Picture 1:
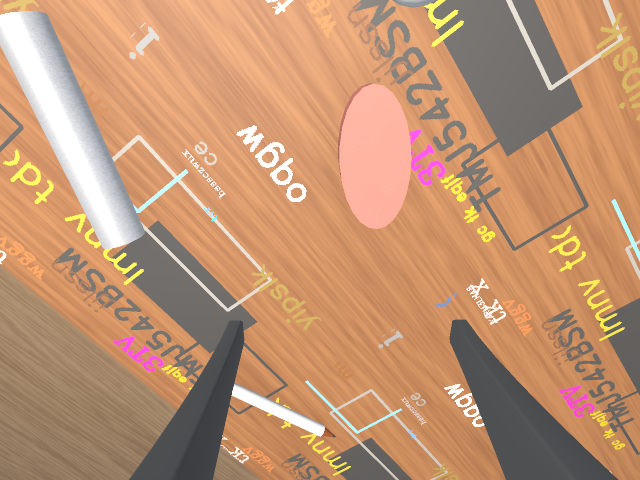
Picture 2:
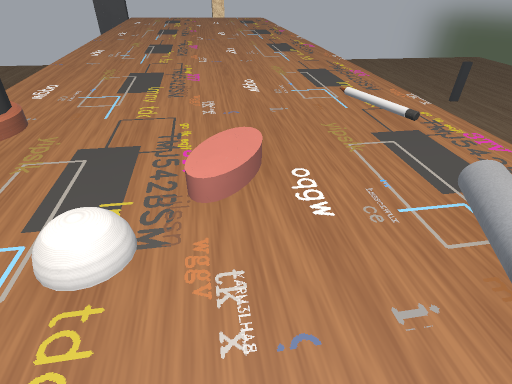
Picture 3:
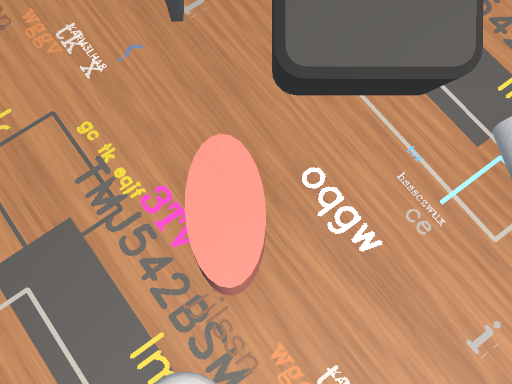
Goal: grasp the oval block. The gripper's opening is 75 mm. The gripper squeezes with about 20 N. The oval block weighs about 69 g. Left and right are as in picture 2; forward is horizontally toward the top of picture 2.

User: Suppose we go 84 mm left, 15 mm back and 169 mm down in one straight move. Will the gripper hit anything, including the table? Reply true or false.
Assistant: true
